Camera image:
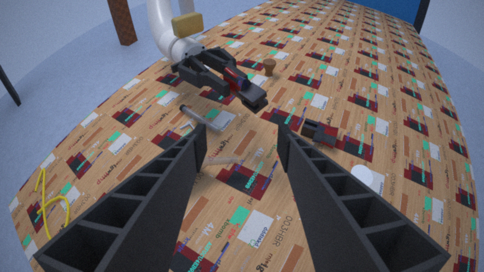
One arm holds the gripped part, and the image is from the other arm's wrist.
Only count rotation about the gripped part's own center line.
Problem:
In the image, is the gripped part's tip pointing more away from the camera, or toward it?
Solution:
toward

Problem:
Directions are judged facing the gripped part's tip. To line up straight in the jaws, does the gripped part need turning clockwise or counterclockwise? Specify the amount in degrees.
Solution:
13° clockwise
